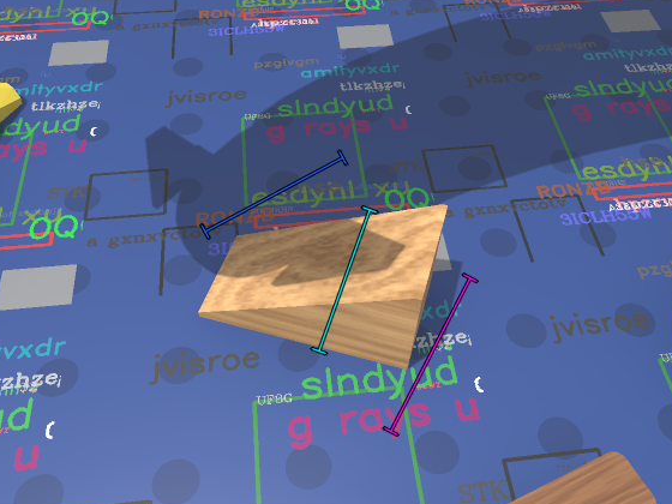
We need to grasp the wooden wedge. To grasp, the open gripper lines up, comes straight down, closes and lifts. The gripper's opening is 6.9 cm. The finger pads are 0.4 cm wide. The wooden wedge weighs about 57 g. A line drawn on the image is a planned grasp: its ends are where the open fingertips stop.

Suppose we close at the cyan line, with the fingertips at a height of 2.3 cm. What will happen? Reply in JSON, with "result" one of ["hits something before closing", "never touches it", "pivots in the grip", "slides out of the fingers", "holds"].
{"result": "holds"}
